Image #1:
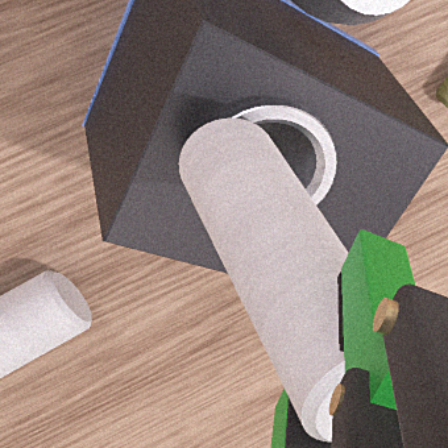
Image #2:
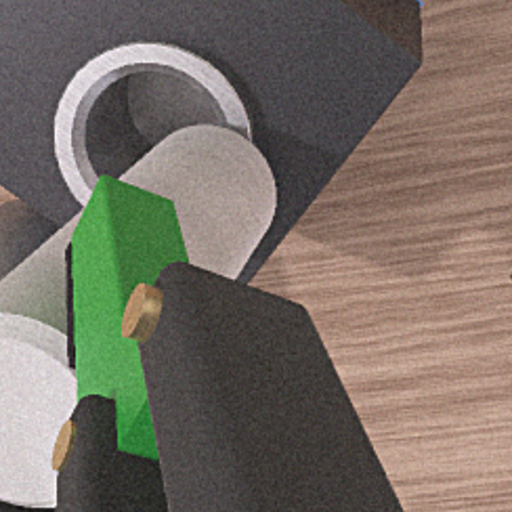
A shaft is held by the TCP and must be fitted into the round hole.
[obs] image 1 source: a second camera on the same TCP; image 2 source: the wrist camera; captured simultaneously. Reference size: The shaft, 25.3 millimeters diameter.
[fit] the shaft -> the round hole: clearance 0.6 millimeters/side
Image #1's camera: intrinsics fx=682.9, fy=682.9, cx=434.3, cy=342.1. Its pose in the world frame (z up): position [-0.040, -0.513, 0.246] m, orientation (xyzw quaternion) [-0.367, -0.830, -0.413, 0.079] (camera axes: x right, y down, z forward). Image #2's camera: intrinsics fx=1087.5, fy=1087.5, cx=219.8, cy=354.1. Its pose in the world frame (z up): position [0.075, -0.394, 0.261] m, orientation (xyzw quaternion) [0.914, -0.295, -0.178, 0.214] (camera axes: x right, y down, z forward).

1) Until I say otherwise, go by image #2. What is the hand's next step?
Swing the shaft's back end 5° to the right, pivoting on its tip. Move the shaft 12 mm to the left and 7 mm toward the top of the picture. Then guide it straight in.
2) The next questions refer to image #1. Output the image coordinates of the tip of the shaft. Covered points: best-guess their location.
(226, 159)
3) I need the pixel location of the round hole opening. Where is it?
(272, 170)
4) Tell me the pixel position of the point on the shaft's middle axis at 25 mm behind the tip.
(257, 212)
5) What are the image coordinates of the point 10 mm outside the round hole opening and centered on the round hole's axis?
(281, 189)
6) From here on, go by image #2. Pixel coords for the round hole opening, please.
(151, 145)
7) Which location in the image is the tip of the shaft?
(211, 190)
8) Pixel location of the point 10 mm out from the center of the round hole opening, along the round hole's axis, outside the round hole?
(139, 161)
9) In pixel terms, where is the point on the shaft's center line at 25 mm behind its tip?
(172, 234)
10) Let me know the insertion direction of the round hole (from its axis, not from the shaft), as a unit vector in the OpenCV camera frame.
[0.16, -0.44, 0.88]
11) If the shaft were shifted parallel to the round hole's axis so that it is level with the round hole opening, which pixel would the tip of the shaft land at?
(213, 186)
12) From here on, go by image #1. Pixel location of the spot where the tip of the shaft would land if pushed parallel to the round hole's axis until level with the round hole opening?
(224, 154)
